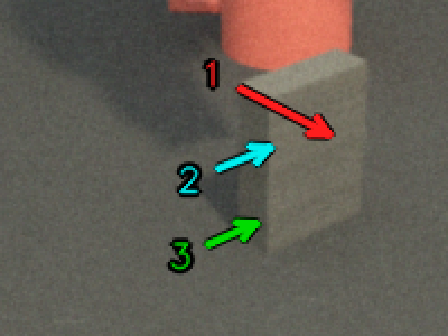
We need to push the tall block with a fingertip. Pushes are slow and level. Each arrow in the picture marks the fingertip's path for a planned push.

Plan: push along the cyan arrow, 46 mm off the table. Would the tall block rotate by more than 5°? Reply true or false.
false
